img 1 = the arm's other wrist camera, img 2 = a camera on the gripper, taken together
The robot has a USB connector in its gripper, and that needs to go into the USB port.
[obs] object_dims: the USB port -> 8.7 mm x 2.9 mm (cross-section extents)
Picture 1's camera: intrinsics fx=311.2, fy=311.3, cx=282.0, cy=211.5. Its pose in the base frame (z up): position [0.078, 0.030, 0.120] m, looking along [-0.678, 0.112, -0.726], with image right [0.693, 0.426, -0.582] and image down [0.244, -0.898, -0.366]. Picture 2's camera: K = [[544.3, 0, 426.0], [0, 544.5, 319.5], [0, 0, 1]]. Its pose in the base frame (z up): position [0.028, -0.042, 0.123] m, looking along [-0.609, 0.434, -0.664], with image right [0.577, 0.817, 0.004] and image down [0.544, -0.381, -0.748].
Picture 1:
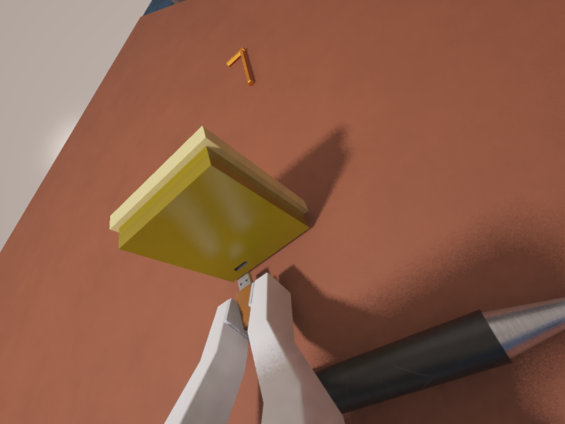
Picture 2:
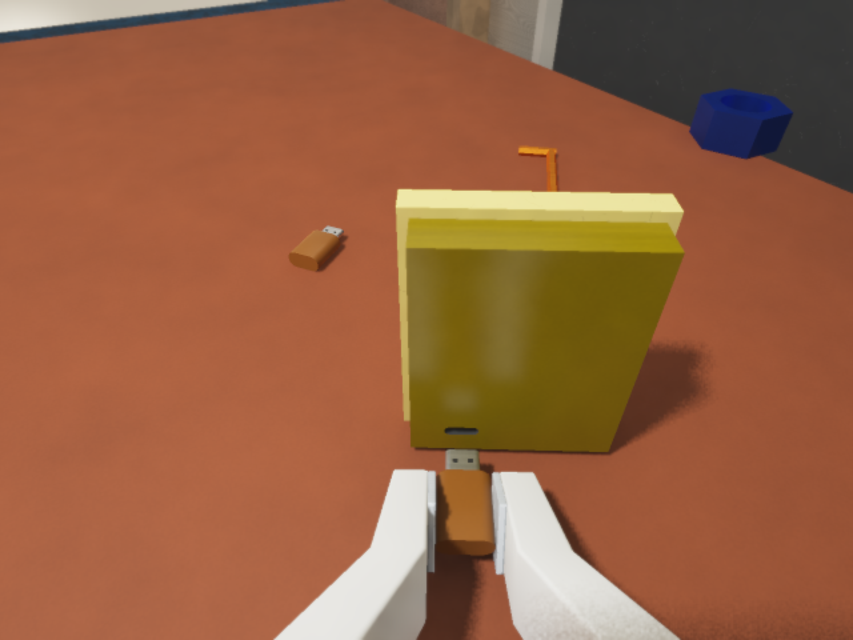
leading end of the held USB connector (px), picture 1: [243, 276]
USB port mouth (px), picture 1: [241, 266]
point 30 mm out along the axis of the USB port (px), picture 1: [256, 323]
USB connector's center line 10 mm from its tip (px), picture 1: [248, 295]
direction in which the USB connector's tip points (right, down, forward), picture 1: [-0.30, -0.73, 0.61]
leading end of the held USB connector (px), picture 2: [462, 451]
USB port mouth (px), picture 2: [461, 431]
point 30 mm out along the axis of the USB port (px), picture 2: [464, 546]
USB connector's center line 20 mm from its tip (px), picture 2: [464, 529]
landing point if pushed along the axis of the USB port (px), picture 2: [461, 431]
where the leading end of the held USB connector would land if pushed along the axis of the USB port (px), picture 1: [241, 266]
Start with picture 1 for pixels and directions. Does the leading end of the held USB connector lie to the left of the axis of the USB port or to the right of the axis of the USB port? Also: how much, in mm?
right, 0.1 mm
